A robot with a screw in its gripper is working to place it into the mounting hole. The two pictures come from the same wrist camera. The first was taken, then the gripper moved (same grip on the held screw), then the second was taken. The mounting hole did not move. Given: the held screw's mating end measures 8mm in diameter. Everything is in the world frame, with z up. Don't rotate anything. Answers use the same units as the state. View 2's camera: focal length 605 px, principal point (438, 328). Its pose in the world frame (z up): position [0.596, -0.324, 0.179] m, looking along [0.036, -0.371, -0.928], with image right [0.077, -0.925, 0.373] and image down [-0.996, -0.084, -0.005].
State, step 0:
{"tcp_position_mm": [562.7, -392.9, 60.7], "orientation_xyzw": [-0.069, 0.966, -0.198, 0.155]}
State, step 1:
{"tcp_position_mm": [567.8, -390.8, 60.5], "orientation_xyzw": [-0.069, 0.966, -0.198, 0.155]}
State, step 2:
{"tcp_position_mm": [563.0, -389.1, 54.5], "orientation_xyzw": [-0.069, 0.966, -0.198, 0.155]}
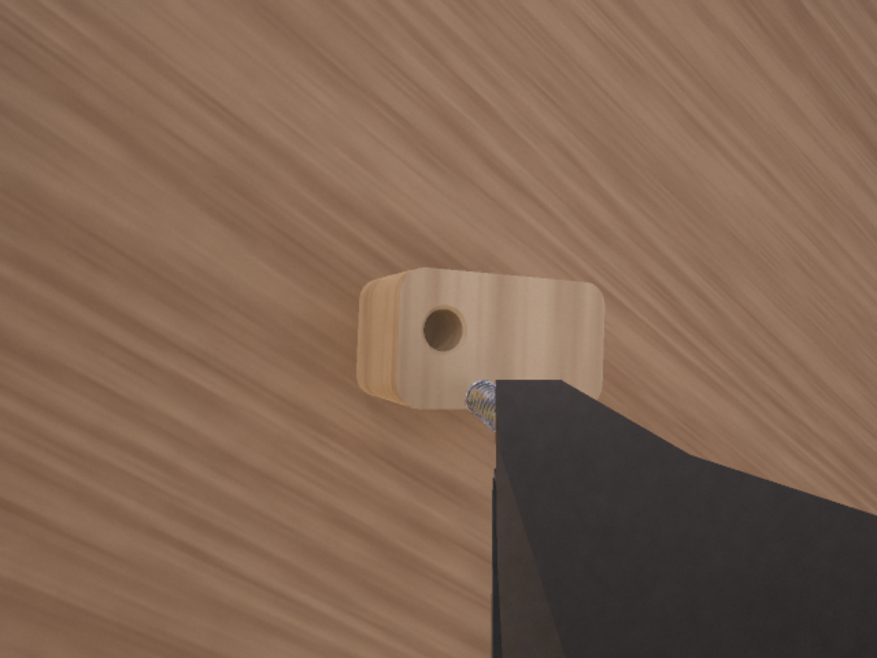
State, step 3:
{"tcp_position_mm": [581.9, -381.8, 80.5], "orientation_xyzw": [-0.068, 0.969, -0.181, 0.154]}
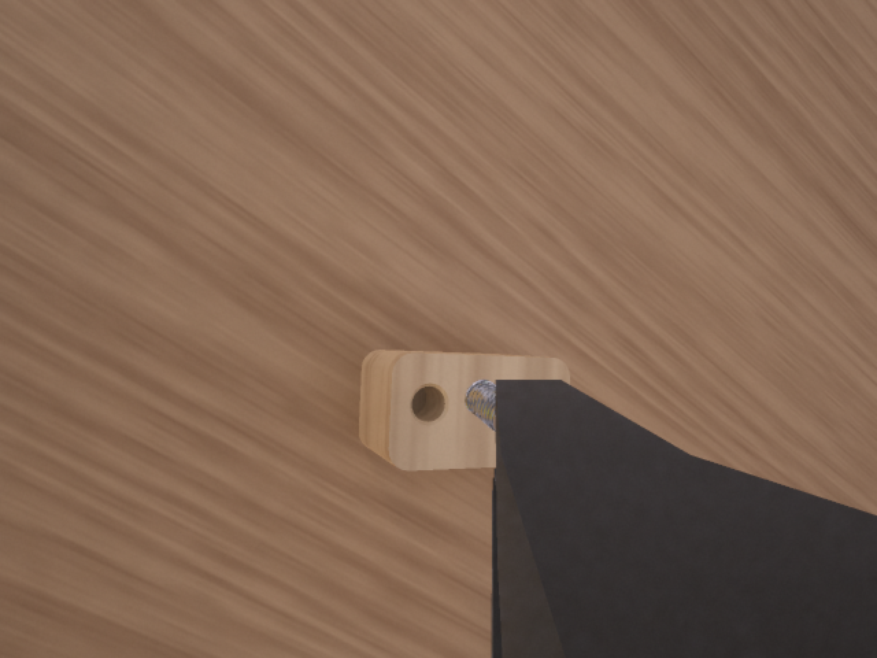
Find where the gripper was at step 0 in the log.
[562.7, -392.9, 60.7]
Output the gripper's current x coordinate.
581.9
